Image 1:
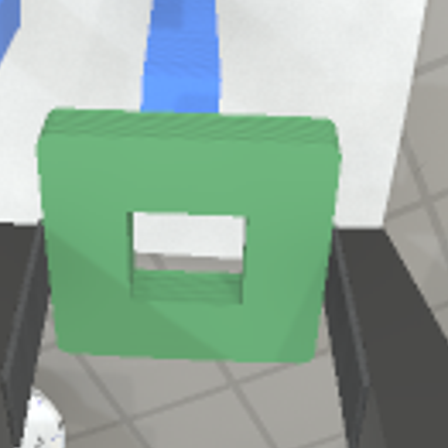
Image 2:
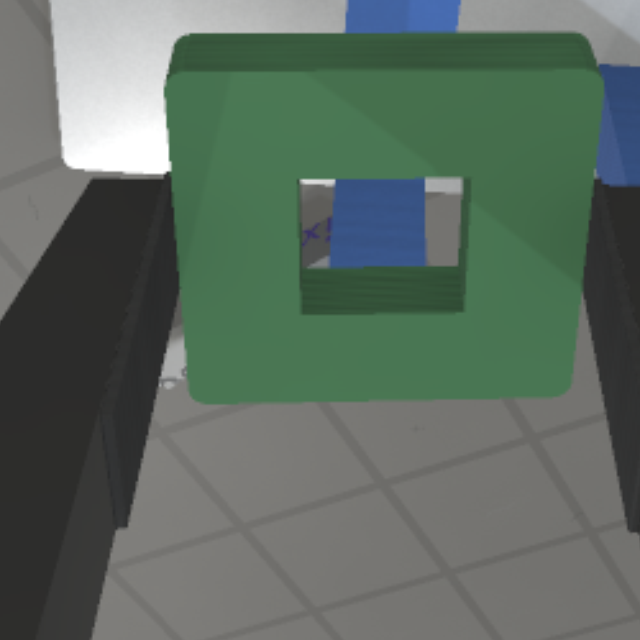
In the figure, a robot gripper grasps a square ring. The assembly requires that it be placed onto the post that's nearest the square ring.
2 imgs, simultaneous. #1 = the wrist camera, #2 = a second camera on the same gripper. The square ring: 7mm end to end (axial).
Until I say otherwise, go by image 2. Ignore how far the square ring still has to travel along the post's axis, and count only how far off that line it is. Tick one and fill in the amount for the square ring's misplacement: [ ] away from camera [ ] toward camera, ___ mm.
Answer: Toward camera, 2.2 mm
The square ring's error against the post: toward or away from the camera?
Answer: Toward
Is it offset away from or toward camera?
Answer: Toward
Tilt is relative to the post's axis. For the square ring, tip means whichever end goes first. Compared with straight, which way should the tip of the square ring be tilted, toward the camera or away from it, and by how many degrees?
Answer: Toward the camera, 5°
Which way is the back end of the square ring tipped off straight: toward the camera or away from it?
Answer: The back end is tipped toward the camera.
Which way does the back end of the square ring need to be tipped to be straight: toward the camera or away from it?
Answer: The back end needs to be tipped away from the camera.
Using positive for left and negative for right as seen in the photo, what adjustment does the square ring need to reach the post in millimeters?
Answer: -1.7 mm
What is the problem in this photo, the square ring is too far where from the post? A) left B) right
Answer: A
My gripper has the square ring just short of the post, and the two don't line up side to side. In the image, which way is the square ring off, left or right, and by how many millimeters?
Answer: Left, 1.7 mm
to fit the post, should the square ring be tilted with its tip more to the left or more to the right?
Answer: right
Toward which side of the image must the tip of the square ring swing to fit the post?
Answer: Right
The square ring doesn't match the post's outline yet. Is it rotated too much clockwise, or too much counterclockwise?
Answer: It's rotated too much counterclockwise.
